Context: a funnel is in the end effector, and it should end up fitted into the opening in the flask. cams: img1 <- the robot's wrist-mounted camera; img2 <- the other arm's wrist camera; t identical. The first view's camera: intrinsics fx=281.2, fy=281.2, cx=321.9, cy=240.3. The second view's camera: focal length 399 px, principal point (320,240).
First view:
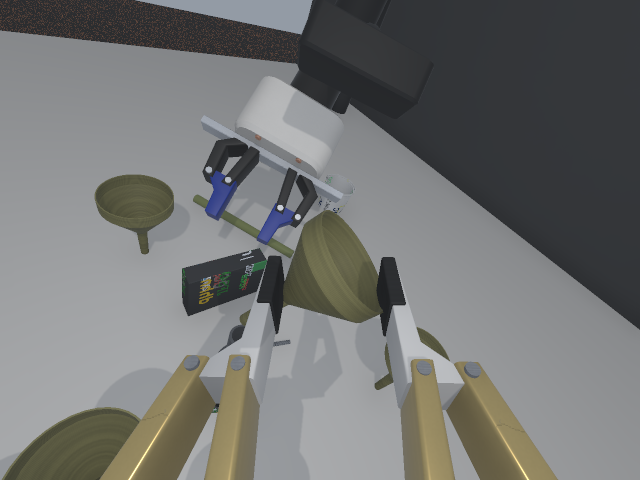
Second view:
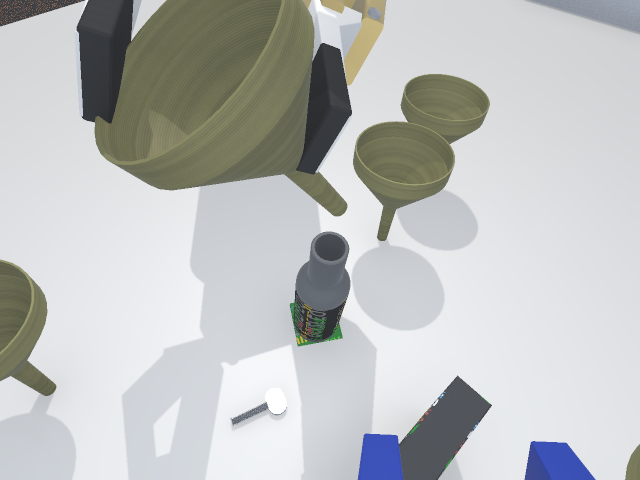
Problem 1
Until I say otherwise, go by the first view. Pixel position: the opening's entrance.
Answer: (242,335)

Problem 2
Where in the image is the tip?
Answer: (244,320)

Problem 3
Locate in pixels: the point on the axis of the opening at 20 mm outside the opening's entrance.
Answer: (248,315)

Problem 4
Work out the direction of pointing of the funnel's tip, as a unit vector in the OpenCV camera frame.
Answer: [-0.80, 0.48, 0.35]

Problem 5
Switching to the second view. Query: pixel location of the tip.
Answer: (338,208)

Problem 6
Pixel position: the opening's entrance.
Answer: (330,247)

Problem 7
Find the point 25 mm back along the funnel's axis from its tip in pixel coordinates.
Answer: (301,171)

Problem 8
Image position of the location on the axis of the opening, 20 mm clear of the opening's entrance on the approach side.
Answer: (335,218)

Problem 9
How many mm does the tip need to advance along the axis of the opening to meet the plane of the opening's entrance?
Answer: 21 mm

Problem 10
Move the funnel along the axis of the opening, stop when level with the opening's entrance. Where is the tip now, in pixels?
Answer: (332,239)

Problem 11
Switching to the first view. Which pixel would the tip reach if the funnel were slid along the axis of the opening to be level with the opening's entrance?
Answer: (238,340)

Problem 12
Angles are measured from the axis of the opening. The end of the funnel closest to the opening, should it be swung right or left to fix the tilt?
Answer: It should be swung right.

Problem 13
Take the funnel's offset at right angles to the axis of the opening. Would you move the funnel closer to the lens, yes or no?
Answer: No

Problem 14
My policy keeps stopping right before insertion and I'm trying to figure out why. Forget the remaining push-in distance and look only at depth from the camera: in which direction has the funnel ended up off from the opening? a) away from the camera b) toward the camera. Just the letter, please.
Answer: b

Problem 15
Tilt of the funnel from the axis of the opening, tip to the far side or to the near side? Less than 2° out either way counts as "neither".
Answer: near side

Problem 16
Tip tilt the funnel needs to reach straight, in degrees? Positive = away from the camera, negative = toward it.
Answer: +3°
